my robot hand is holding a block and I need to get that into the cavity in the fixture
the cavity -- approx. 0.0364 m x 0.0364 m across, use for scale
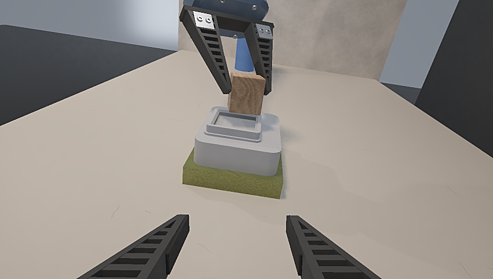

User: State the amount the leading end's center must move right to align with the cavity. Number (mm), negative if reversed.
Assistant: -5

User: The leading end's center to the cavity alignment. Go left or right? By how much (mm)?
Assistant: Left, 5 mm

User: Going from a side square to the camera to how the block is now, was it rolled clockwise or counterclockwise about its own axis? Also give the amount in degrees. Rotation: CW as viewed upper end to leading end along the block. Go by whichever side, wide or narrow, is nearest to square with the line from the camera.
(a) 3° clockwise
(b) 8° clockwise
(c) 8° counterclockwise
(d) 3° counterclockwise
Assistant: c

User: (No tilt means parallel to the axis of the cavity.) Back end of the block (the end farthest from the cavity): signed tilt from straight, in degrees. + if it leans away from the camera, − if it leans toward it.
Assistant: 7°

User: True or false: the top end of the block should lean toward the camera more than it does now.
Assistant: True

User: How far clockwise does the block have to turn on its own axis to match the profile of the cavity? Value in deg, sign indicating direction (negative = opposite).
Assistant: +11

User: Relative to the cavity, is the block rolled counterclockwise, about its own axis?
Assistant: Yes

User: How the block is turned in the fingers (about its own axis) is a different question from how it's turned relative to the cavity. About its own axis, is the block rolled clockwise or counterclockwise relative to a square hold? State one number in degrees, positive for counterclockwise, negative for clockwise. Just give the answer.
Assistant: -24

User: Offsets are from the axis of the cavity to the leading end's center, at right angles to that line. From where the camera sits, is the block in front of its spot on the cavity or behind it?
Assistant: behind
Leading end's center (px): (243, 110)
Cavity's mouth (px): (236, 119)
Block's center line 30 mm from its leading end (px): (247, 78)
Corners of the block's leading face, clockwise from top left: (227, 105), (255, 108), (259, 115), (229, 112)
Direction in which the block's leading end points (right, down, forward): [-0.13, 0.93, 0.34]
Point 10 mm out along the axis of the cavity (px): (237, 109)
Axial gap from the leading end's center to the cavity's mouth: 6 mm
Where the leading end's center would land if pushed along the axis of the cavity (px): (242, 116)
